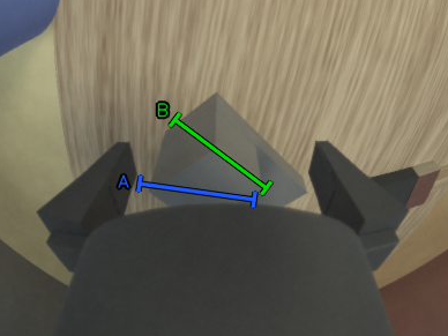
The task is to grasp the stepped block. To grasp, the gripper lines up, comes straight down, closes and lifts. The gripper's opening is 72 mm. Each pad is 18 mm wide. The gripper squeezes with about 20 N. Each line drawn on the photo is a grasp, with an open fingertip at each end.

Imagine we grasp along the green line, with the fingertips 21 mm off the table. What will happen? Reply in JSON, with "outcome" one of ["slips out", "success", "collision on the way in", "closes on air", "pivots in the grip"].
{"outcome": "success"}
